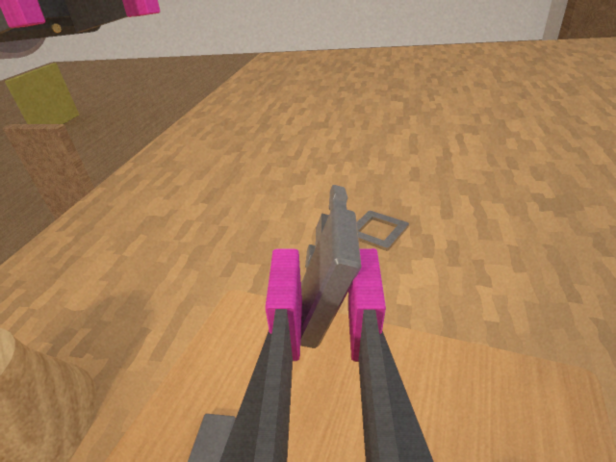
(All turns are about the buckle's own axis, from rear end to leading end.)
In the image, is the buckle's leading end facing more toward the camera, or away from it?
away

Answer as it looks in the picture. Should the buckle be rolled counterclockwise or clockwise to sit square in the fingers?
counterclockwise
